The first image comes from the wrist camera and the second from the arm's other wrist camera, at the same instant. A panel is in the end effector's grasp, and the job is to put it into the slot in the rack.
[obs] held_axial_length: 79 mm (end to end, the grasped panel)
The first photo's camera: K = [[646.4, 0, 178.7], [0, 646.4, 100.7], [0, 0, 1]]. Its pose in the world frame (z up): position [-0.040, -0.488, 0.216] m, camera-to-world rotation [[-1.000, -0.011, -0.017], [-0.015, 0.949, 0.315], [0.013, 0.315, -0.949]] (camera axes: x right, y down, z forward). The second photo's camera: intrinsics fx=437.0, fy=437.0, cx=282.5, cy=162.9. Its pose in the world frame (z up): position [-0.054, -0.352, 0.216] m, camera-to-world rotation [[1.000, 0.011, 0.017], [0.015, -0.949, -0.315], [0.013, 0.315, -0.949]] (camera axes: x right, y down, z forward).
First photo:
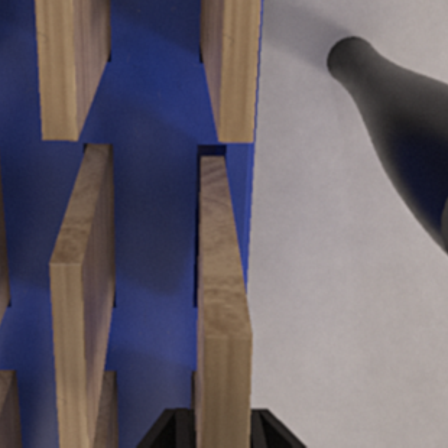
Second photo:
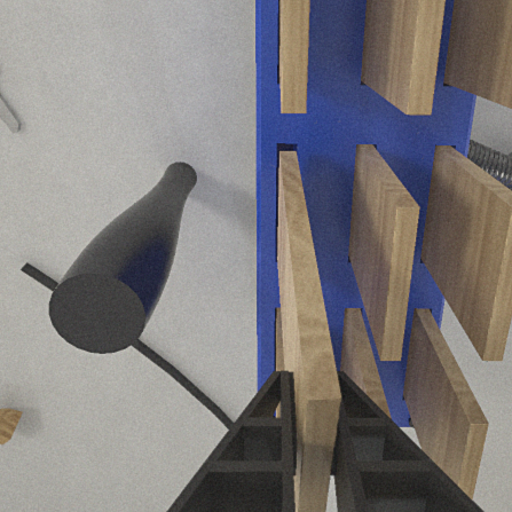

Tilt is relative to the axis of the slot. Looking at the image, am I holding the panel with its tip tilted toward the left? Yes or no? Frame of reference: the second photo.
Yes
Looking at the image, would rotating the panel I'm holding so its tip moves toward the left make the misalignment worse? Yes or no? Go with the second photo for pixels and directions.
Yes
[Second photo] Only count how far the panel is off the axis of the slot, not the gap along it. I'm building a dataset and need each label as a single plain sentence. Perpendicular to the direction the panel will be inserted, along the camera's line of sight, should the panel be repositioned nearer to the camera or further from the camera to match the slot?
It should be repositioned further from the camera.
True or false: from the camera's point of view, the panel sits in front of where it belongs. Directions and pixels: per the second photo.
True
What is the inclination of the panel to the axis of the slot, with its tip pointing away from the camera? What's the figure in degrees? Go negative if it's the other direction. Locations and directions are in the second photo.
-10
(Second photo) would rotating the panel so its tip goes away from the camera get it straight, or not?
yes
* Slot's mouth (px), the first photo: (209, 230)
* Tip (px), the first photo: (210, 245)
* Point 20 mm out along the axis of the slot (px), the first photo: (214, 279)
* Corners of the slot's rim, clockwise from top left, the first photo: (197, 144), (226, 144), (220, 308), (192, 308)
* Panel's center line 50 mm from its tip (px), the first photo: (216, 367)
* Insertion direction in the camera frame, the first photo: [-0.01, -0.32, 0.95]
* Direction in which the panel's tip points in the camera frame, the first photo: [0.03, -0.15, 0.99]
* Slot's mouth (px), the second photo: (285, 205)
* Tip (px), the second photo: (286, 208)
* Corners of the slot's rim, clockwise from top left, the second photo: (276, 143), (297, 143), (294, 262), (275, 262)
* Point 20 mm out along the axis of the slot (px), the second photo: (287, 233)
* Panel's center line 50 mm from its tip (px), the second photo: (299, 334)
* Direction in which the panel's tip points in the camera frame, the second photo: [-0.06, -0.47, 0.88]
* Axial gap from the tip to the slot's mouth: 5.0 mm
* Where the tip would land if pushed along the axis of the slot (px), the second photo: (285, 202)
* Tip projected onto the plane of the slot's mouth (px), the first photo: (209, 234)
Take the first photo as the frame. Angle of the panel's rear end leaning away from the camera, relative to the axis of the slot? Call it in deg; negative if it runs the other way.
-10
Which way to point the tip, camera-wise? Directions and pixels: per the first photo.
Toward the camera.
